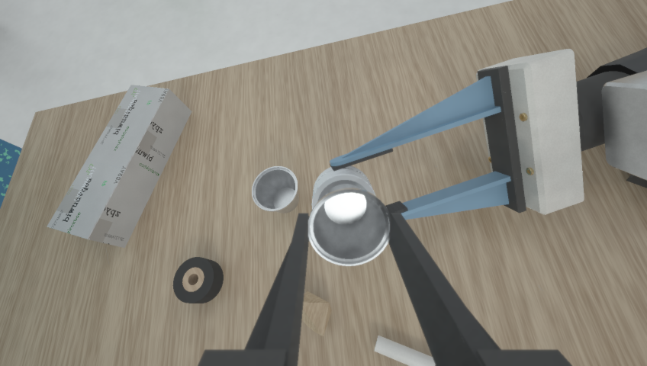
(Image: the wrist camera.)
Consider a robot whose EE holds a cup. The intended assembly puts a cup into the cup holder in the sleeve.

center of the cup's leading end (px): (345, 205)
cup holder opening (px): (344, 205)
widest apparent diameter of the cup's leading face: 45 px
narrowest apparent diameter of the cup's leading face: 42 px
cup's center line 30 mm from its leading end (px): (349, 229)
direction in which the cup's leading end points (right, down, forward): [0.00, -0.29, 0.96]
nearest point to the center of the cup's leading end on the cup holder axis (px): (345, 210)
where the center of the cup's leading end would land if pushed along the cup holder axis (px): (344, 200)

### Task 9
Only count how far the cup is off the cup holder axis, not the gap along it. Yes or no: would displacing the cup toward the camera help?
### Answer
No

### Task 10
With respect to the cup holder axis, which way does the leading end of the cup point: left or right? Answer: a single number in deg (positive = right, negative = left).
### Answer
0
